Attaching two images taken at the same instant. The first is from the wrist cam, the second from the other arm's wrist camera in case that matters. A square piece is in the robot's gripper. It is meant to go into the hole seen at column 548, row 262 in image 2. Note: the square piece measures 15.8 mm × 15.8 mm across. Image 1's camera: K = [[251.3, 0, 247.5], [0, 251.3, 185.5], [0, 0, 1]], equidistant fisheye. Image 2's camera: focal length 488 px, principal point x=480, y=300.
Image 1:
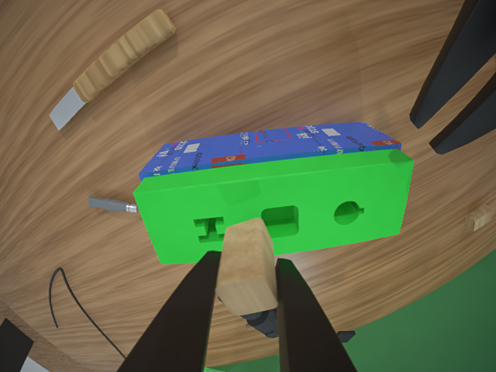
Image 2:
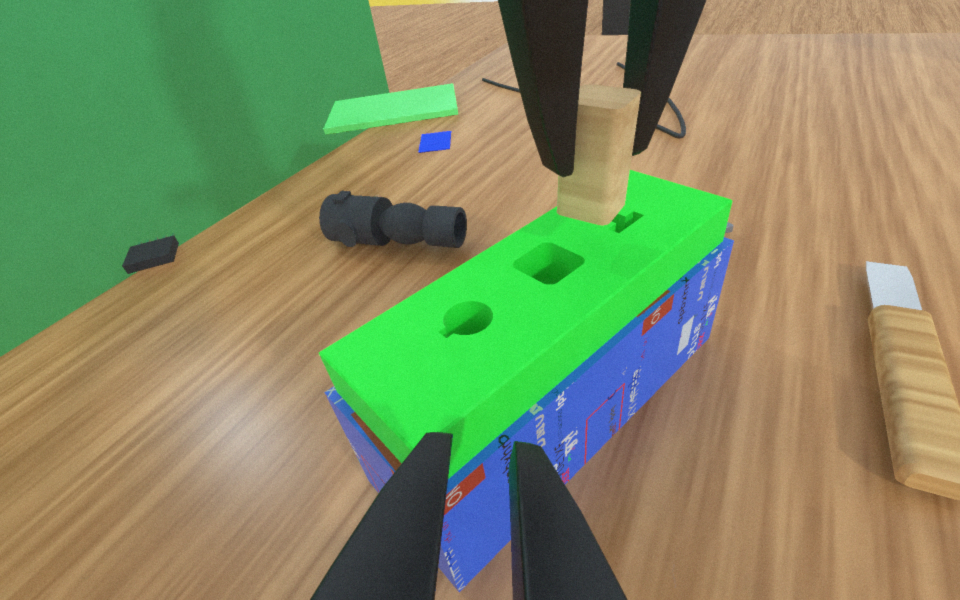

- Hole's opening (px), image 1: x=280, y=222
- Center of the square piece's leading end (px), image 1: x=249, y=237
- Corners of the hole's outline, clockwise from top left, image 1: x=260, y=209, x=298, y=204, x=299, y=234, x=263, y=239
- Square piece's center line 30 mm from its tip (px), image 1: x=247, y=295
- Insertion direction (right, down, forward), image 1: [-0.02, -0.45, 0.89]
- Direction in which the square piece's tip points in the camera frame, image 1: [0.03, -0.43, 0.90]
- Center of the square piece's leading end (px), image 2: x=590, y=207
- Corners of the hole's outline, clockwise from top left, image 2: x=508, y=264, x=546, y=240, x=589, y=259, x=550, y=287
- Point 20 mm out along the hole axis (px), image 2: x=546, y=202
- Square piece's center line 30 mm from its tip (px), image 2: x=601, y=100
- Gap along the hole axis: 13 mm
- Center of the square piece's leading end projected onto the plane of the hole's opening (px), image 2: x=589, y=246
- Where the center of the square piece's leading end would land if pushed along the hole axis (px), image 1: x=248, y=218
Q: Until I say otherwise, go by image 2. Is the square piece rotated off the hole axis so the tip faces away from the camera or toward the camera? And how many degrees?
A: Toward, 1°
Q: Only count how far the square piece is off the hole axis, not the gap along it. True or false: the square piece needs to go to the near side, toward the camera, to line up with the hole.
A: True
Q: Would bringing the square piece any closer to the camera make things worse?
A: No
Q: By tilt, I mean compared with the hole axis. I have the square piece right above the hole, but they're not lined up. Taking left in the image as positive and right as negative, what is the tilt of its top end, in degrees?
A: -3°
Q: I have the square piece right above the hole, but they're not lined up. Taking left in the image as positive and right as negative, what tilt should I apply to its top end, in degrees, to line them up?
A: 3°
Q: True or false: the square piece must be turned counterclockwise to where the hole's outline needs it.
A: False
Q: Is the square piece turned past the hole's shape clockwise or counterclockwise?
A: counterclockwise
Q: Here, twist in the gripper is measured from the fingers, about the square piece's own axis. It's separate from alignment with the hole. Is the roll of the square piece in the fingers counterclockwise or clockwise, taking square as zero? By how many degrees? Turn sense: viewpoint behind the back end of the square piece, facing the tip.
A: Counterclockwise, 29°
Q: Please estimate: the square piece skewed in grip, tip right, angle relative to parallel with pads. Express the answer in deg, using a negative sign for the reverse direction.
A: 0
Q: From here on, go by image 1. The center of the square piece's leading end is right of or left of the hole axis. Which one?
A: Left
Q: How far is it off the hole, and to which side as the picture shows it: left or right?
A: 14 mm to the left
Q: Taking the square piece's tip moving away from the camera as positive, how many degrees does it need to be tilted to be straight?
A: -2°
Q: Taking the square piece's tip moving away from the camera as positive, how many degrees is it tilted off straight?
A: 2°
